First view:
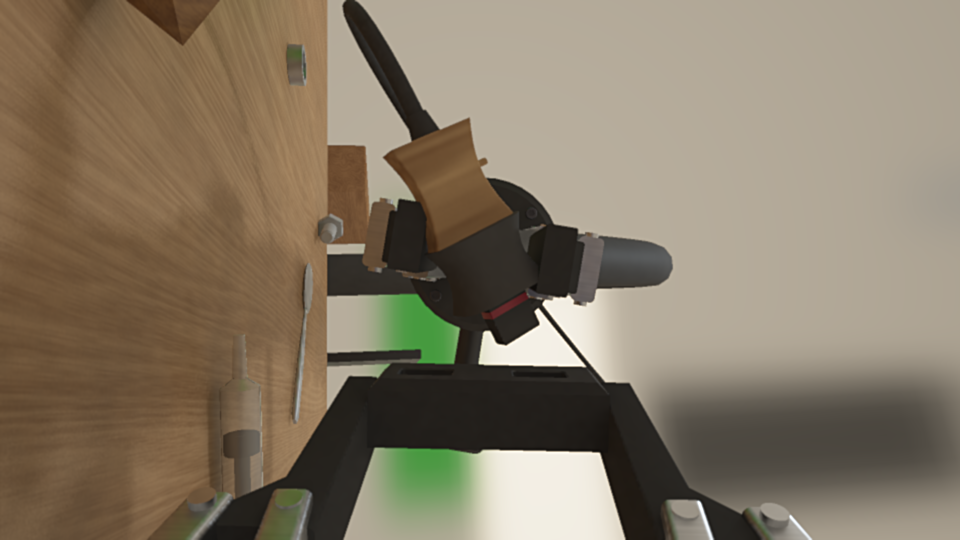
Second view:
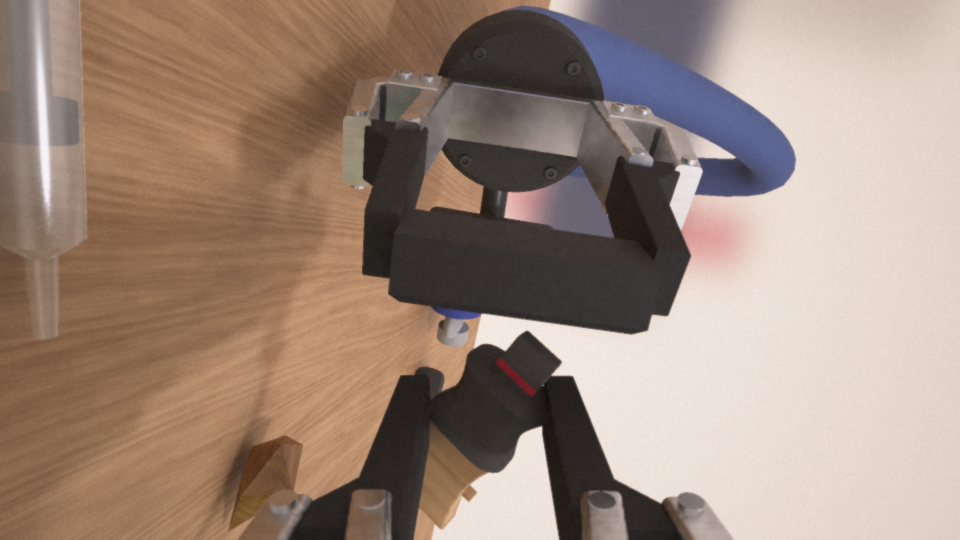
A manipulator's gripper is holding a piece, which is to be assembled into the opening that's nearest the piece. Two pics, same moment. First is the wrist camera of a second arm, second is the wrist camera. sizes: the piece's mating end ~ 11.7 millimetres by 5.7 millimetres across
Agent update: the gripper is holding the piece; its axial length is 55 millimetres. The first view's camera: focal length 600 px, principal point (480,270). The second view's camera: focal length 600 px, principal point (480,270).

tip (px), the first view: (518,334)
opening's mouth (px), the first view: (539,373)
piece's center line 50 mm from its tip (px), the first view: (435,157)
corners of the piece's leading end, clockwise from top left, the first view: (497,344), (530,324), (540,325), (506,346)
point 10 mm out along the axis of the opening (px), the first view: (540,334)
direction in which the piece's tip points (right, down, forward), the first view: [0.42, 0.90, 0.14]
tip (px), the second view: (541,348)
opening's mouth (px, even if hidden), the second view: (567,308)
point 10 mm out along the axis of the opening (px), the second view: (559,346)
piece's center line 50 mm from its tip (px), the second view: (429,478)
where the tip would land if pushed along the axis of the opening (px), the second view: (548,313)
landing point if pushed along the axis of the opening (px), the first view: (518,369)

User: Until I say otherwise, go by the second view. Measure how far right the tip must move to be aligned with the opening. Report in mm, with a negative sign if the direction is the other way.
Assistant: 4

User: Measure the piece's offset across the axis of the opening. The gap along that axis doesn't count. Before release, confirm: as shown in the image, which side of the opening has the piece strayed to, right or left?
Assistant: Left

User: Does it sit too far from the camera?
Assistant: No.

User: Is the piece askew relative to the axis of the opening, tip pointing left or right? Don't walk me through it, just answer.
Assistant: right

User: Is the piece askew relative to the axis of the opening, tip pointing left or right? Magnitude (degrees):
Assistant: right, 27°

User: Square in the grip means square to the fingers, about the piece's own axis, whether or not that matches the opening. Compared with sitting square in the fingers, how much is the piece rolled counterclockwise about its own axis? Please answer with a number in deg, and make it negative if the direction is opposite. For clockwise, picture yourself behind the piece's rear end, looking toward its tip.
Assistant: 29

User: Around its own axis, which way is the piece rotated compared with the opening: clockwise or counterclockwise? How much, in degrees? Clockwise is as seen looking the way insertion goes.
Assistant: counterclockwise, 26°

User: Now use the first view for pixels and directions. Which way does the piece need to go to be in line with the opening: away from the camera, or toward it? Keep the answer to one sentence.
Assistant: It needs to go toward the camera.

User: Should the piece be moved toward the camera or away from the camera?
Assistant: toward the camera

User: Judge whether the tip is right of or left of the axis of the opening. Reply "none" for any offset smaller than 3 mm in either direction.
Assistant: left

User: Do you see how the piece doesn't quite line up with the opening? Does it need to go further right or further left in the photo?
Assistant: It needs to go further right.
